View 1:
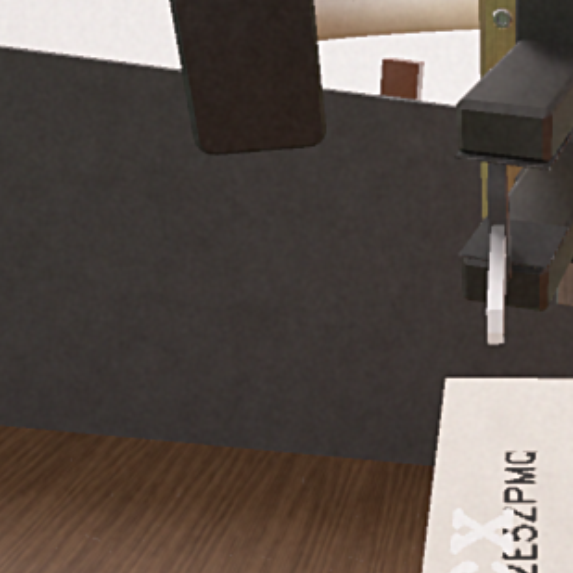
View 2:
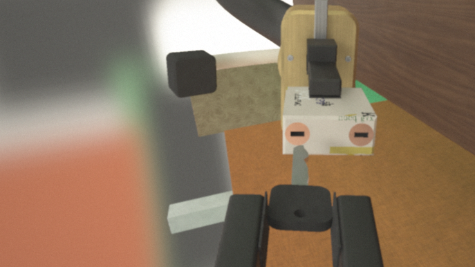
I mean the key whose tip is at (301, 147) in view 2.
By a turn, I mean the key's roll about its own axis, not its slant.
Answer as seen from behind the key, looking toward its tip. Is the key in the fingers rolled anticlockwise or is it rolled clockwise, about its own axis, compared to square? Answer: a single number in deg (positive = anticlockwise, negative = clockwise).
-3

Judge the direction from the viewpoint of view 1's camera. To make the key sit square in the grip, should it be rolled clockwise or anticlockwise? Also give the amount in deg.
3° clockwise
